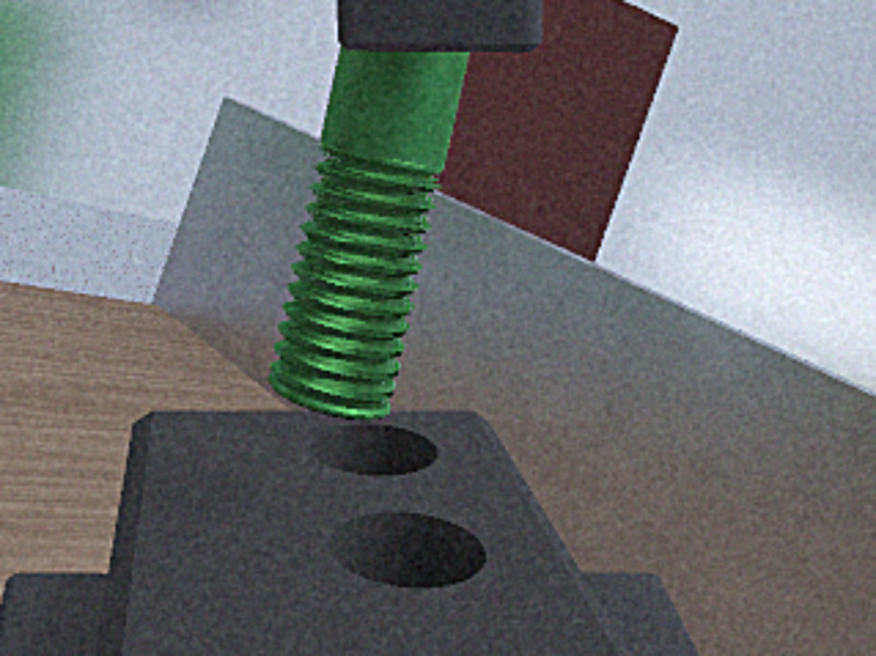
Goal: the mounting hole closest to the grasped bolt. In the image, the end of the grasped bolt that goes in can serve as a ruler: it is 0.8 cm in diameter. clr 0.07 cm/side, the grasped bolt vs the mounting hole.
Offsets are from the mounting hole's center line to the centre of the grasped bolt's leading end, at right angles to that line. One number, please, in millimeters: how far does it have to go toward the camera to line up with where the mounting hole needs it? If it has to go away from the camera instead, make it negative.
+1 mm
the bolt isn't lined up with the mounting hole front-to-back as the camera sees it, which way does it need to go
forward, toward the camera
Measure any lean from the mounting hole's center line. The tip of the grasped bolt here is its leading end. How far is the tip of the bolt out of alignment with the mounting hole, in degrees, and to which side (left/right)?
12 degrees, left
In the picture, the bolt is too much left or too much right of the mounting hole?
Too much left
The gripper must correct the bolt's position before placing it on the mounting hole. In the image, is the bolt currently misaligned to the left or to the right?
To the left
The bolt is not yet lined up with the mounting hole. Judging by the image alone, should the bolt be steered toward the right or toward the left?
Toward the right
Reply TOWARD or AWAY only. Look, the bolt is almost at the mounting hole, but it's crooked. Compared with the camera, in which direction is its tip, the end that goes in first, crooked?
TOWARD
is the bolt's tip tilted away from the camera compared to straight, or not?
no
